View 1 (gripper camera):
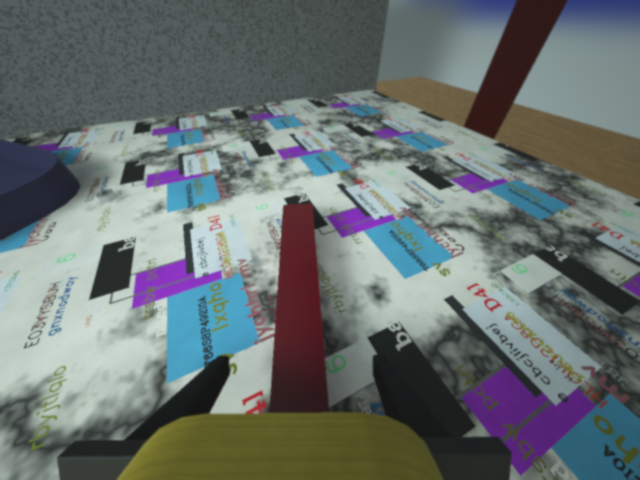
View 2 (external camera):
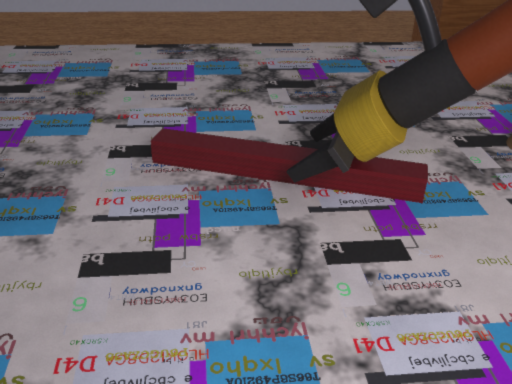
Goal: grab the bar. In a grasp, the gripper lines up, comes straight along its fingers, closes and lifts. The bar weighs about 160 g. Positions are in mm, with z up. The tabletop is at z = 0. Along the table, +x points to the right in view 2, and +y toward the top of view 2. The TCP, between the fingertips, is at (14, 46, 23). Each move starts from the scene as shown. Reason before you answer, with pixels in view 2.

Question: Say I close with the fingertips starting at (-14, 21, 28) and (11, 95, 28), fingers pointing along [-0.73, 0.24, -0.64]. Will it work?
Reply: Open fingertips: (273, 162) and (296, 127)
Their height above the table: 28 mm
Way in: clear.
The fingers overlap it by 1 mm from their tips.
They meet a corner or a slope.
That's too steep for friction to hold.
Answer: No.

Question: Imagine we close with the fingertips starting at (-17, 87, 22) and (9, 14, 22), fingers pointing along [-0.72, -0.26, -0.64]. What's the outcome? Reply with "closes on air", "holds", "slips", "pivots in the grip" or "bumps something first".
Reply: Open fingertips: (268, 135) and (299, 172)
Their height above the table: 22 mm
Way in: clear.
The fingers overlap it by 11 mm from their tips.
They meet a corner or a slope.
That's too steep for friction to hold.
Answer: slips

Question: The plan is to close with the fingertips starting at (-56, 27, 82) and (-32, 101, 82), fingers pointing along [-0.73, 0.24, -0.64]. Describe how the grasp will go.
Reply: Open fingertips: (225, 101) and (254, 71)
Their height above the table: 82 mm
Way in: clear.
Between the pads: nothing. They close 69 mm to the side of it.
Answer: The fingers miss it, and close on air.

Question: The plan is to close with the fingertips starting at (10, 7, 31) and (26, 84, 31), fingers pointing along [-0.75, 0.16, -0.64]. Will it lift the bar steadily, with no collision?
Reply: Open fingertips: (302, 167) and (312, 129)
Their height above the table: 31 mm
Way in: clear.
Between the pads: nothing. They close 3 mm to the side of it.
Answer: No.

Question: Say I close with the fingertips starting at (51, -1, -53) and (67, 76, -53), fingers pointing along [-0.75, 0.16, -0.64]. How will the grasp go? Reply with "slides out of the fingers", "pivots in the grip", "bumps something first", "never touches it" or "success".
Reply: Open fingertips: (341, 252) and (346, 207)
Their height above the table: -53 mm
Way in: a finger hits the table at (432, 215).
Answer: bumps something first
